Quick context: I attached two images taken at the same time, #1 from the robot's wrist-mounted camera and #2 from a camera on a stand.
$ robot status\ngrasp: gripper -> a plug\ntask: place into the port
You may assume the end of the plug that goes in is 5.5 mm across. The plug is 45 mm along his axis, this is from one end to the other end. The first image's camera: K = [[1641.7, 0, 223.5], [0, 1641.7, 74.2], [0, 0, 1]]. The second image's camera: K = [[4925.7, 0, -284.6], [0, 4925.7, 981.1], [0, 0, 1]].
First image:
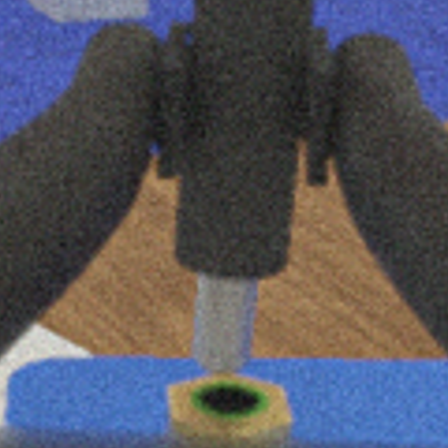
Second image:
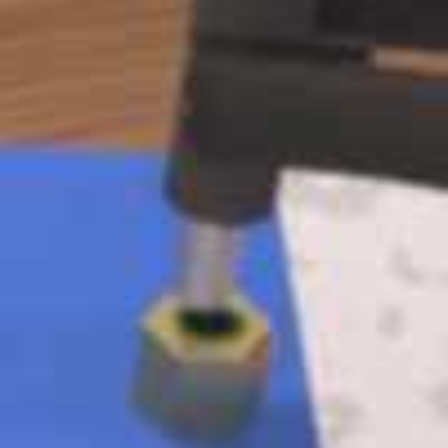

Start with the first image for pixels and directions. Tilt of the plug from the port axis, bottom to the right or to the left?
left
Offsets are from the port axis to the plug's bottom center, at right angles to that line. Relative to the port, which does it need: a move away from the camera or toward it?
toward
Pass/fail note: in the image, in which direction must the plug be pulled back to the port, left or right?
Right
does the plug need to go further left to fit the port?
no
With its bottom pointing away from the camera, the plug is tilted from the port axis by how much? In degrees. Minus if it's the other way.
1.4
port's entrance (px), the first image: (229, 400)
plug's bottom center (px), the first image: (220, 364)
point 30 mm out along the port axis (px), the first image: (249, 90)
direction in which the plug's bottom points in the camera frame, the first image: [-0.08, 0.95, 0.30]
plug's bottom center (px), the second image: (199, 300)
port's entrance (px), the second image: (210, 321)
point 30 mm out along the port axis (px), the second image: (256, 39)
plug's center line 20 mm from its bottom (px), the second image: (235, 110)
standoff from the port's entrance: 0.0029 m
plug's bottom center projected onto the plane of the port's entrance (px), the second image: (195, 325)
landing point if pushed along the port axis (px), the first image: (219, 392)
